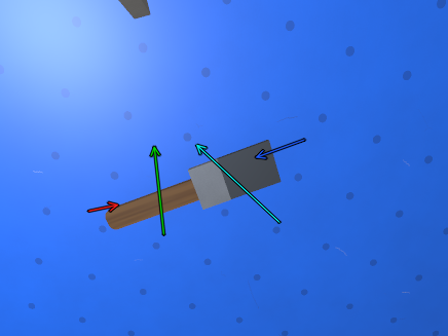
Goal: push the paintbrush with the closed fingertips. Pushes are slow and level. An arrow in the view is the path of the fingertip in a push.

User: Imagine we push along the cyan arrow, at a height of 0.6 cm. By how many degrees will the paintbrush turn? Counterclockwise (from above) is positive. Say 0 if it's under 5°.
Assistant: 40
